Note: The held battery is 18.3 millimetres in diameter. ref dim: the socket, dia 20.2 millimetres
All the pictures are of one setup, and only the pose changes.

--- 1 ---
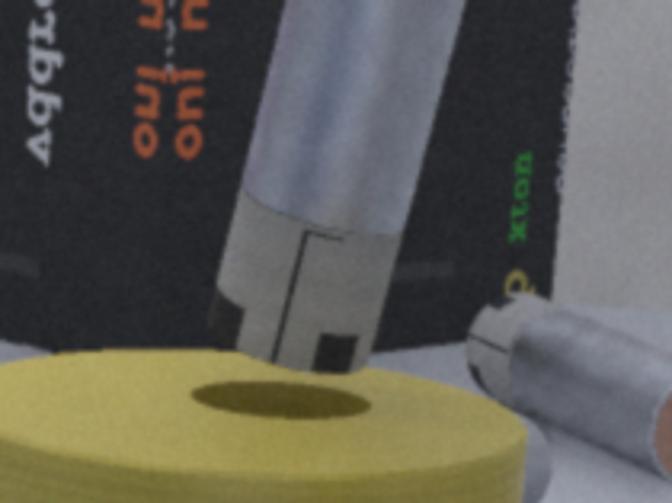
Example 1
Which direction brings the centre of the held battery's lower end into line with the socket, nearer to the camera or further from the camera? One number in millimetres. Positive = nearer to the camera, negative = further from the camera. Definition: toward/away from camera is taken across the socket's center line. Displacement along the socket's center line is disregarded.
4.5

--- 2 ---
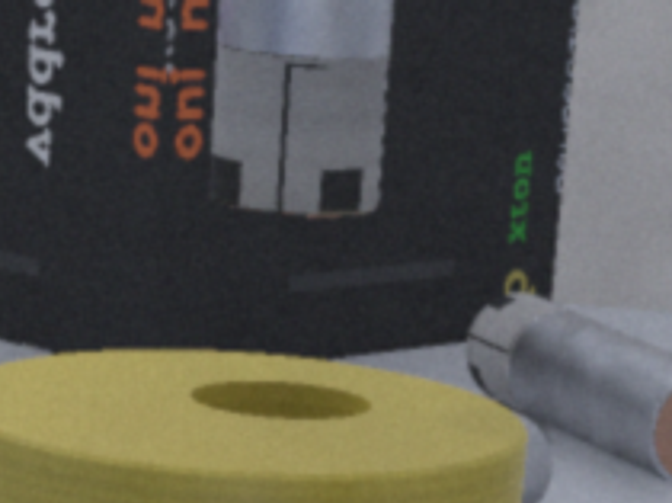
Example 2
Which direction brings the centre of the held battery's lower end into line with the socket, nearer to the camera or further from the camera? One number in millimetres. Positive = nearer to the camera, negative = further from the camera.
0.0

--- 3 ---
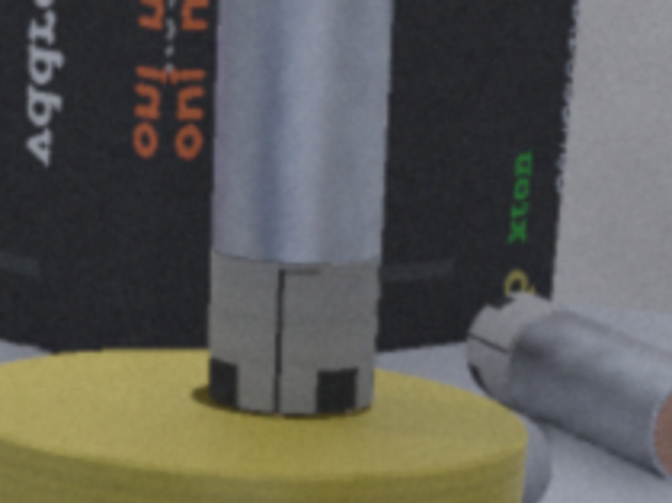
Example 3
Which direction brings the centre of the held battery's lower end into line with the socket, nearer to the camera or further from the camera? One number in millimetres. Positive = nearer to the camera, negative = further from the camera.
-1.5

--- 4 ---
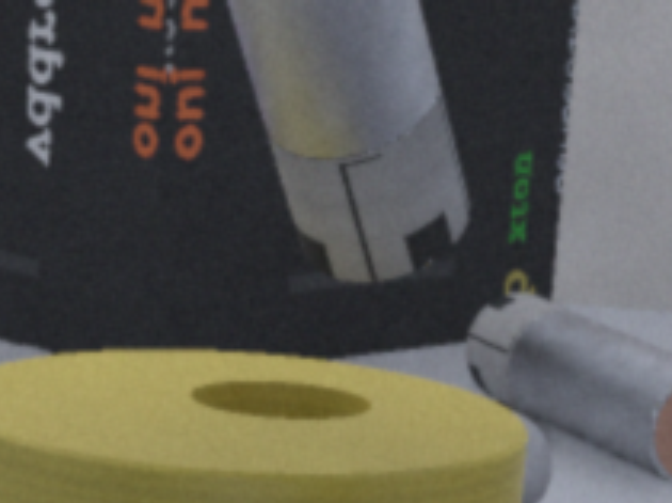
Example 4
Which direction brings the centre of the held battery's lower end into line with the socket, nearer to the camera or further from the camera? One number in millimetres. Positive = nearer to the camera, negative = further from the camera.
-6.5

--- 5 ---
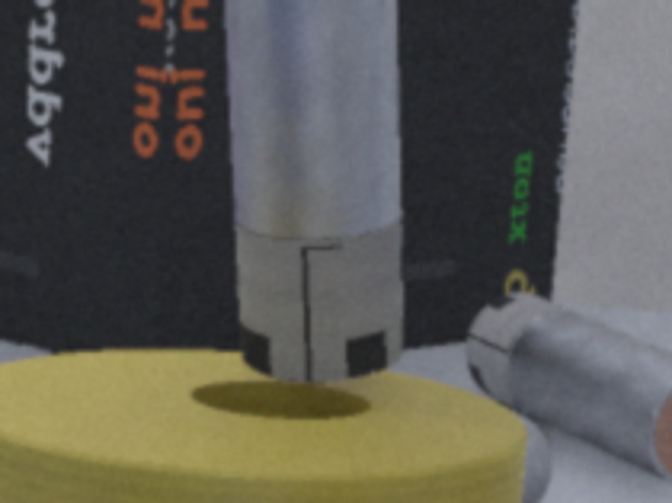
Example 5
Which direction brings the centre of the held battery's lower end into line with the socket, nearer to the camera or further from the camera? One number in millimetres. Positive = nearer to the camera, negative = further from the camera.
8.8

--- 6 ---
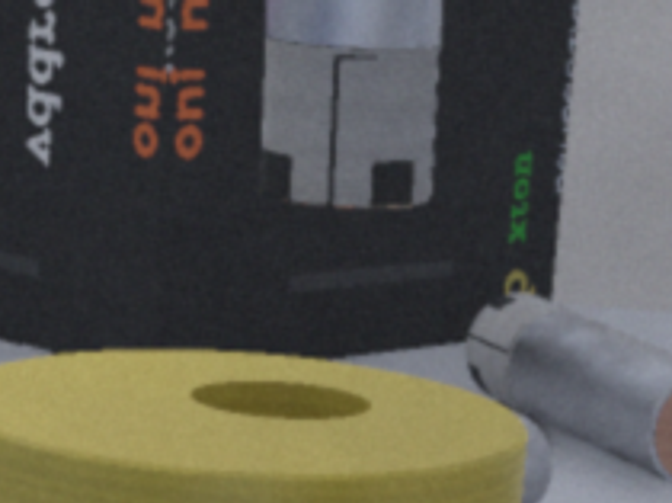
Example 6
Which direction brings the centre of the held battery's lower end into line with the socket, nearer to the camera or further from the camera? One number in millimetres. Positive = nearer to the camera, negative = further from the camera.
-3.9

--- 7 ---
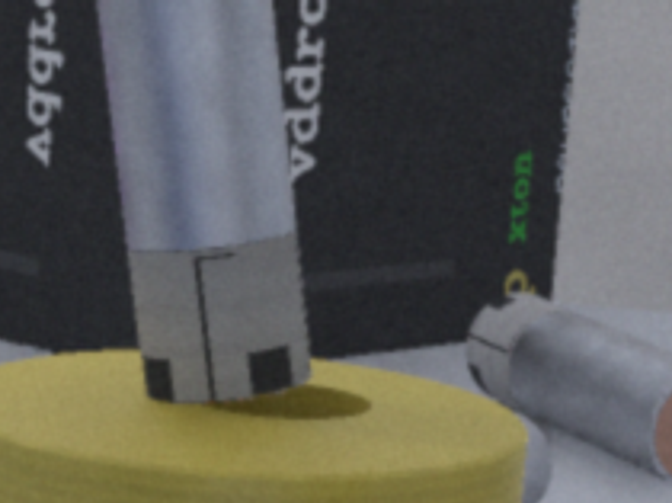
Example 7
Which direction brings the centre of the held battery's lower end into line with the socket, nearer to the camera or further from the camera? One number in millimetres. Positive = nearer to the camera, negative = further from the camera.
-3.5

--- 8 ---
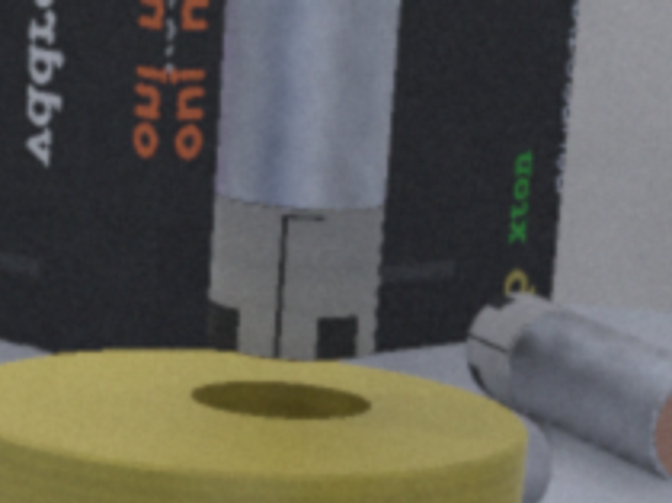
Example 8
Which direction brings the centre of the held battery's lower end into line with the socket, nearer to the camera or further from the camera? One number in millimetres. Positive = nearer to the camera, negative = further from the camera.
-0.3
